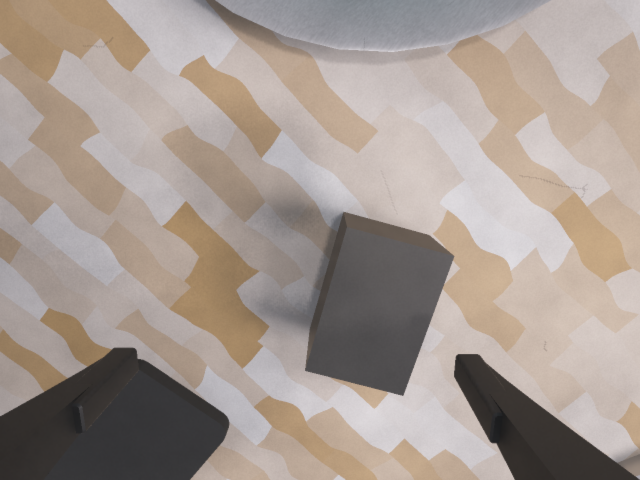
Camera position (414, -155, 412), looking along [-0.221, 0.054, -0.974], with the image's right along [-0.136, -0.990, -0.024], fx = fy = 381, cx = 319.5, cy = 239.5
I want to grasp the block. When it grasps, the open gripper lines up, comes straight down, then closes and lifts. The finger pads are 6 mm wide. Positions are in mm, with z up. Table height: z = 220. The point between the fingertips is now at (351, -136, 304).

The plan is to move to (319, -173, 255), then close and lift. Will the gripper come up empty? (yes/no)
no

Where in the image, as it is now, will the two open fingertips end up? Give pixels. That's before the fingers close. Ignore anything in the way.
(286, 358) and (506, 362)

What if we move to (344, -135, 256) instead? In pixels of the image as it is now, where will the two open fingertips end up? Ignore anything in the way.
(194, 317) and (418, 321)
